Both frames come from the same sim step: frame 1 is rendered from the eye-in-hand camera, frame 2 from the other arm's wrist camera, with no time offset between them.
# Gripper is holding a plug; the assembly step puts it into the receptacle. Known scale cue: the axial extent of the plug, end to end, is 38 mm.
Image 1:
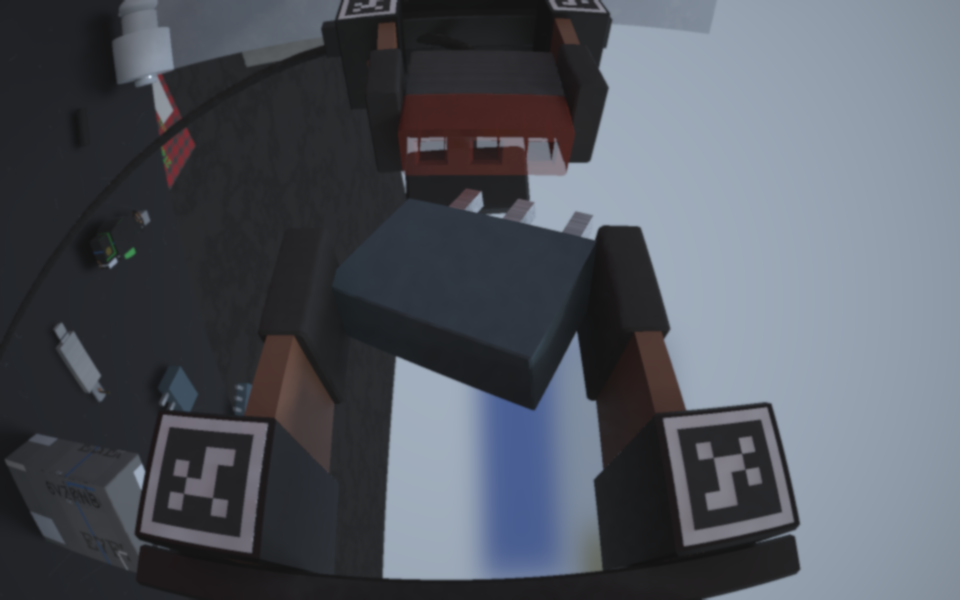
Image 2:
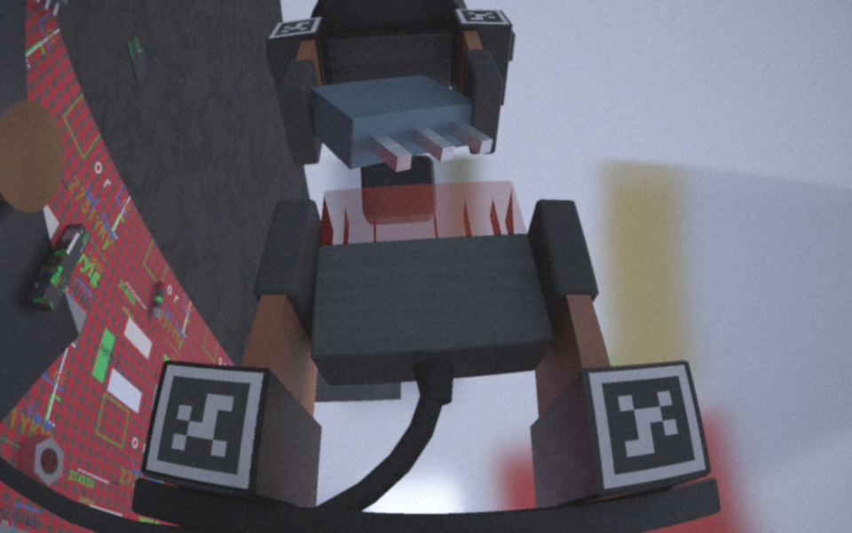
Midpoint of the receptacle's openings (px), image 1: (486, 152)
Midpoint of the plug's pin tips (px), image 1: (527, 208)
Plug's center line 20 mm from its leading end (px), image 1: (478, 271)
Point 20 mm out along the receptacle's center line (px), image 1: (489, 221)
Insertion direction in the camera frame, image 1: [-0.03, -0.85, 0.52]
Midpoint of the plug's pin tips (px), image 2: (447, 154)
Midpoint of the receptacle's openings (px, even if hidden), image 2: (419, 207)
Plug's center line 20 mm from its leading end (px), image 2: (401, 122)
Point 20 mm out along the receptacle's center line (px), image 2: (413, 146)
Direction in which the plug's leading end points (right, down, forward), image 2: [0.57, 0.59, -0.57]
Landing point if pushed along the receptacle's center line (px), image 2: (456, 203)
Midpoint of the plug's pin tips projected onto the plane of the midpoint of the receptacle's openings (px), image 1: (520, 155)
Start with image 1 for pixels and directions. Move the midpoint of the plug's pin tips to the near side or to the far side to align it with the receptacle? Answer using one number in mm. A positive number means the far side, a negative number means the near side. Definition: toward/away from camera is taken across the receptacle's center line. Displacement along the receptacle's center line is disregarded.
-1.6
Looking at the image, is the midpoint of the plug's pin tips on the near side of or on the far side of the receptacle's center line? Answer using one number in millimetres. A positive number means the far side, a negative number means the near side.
1.6
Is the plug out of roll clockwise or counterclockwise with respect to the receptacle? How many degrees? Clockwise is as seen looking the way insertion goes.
12° counterclockwise
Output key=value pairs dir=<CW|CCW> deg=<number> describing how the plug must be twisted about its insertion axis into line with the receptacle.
dir=CW deg=12
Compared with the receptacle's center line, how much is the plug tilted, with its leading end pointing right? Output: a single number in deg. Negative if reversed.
29
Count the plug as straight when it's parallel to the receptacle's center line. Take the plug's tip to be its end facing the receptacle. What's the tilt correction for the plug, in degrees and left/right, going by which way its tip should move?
29° left
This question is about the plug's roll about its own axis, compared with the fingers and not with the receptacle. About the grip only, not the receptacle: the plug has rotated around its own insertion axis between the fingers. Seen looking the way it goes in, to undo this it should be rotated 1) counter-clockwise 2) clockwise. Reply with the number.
2
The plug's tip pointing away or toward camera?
away
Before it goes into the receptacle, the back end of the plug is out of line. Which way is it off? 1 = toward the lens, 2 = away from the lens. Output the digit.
1
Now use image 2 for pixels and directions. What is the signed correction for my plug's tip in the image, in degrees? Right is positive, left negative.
-31°
